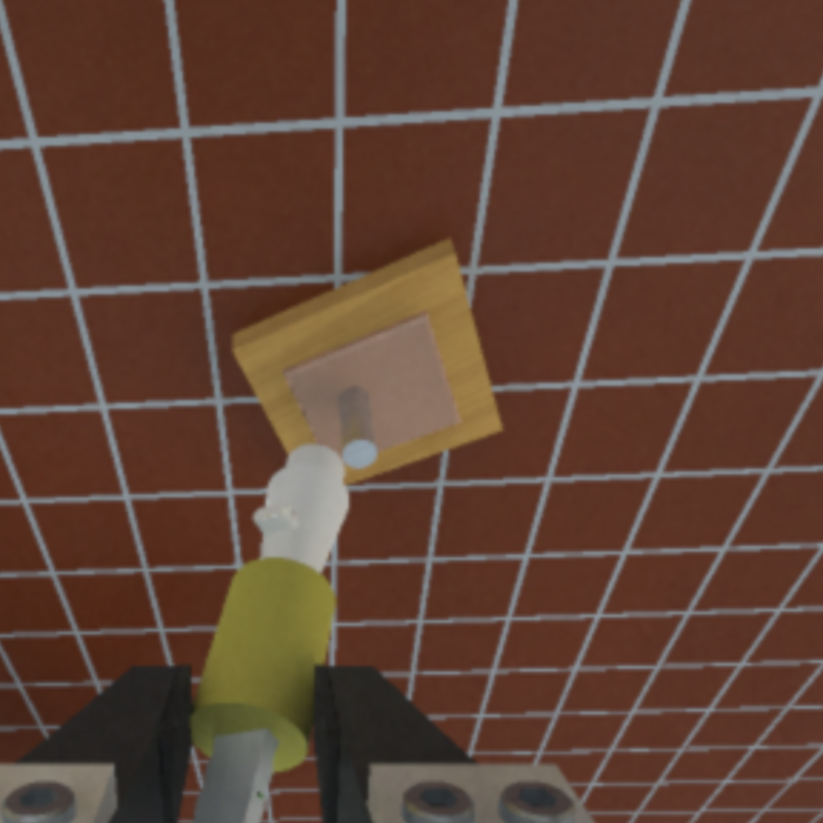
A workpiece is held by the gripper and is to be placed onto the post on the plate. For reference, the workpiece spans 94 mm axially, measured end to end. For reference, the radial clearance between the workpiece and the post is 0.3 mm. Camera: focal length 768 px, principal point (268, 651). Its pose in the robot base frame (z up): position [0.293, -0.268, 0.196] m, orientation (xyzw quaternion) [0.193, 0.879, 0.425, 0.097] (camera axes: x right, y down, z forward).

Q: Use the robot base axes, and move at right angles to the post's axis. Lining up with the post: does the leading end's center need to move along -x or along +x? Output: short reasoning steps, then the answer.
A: Move right ≈ 9.6 mm, along [-0.96, 0.30, 0.00]
Move farther from the camera ≈ 2.8 mm, along [0.30, 0.96, 0.00]
x: 9.6 × -0.96 + 2.8 × 0.3 = -8.4 mm
Final answer: -x
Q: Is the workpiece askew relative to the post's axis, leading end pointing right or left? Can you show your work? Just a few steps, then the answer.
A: Leading end at (315, 468)
50 mm back along its center line: (269, 649)
If it were straight, that would be at (324, 656)
The difference has a component of 54.1 px left
At about 5.91 px/mm, that's 54.1 / 5.91 = 9.2 mm
Its tail end leans asin(9.2 / 50) = 11° that way, so its leading end points right
Final answer: right
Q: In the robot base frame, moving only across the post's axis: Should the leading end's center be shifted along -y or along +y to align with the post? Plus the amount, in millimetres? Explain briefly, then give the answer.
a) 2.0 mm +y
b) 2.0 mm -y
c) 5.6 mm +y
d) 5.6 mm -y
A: Move right ≈ 9.6 mm, along [-0.96, 0.30, 0.00]
Move farther from the camera ≈ 2.8 mm, along [0.30, 0.96, 0.00]
y: 9.6 × 0.3 + 2.8 × 0.96 = 5.6 mm
Final answer: c
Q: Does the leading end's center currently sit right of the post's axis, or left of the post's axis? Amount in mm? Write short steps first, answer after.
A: Leading end at (315, 468), post at (359, 454)
Gap along the axis ≈ 6.7 mm
Pushed straight on, it lands at (314, 448)
Its miss has a component of 44.7 px left
Scale that way ≈ 4.67 px/mm
Offset = 44.7 / 4.67 = 9.6 mm
Final answer: left, 9.6 mm
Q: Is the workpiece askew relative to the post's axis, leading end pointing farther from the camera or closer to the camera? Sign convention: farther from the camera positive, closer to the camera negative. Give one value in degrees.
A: 2
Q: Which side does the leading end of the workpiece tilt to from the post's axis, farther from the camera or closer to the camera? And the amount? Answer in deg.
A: farther, 2°
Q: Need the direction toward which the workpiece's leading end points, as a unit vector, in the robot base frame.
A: [-0.16, 0.09, -0.98]
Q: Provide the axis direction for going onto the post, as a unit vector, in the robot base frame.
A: [0.00, 0.00, -1.00]
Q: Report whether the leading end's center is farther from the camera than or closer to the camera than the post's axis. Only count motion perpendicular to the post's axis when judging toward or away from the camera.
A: closer
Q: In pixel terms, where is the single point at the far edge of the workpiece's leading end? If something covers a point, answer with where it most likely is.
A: (317, 491)
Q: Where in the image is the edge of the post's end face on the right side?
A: (377, 452)
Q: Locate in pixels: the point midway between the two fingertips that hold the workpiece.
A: (253, 700)
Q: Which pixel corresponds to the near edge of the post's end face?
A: (359, 440)
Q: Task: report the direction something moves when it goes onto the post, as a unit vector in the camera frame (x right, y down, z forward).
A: [0.01, -0.78, 0.62]
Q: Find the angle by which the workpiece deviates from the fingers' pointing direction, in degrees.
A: 30°
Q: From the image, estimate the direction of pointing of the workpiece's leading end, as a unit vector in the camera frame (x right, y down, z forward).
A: [0.19, -0.76, 0.62]
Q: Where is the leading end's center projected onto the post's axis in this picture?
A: (361, 474)
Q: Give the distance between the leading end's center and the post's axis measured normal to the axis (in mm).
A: 10.0 mm
